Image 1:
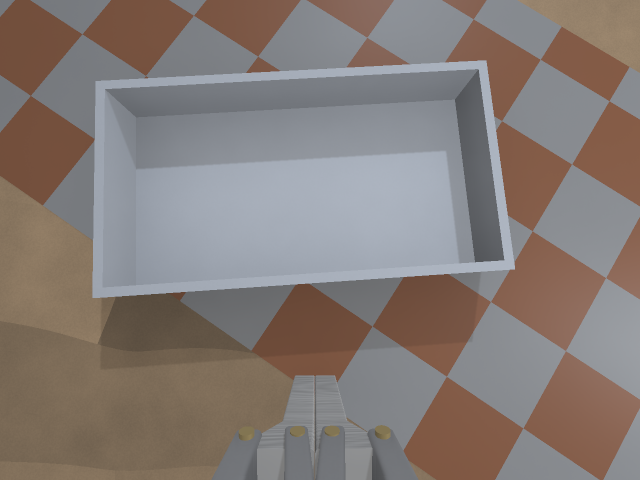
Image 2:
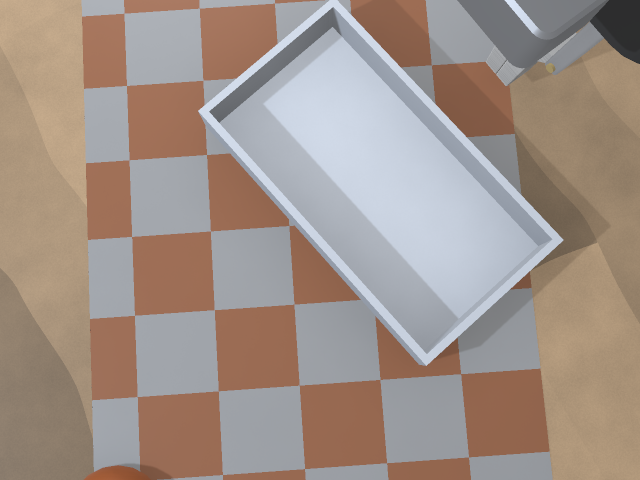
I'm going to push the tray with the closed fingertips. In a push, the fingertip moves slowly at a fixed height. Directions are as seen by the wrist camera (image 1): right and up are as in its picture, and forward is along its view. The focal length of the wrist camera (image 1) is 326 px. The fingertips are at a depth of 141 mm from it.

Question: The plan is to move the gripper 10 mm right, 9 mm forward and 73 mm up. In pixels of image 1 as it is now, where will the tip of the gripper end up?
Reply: [335, 228]

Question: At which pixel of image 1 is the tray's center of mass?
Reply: [301, 185]

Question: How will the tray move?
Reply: It slides, and turns counterclockwise by about 10° (seen from above).
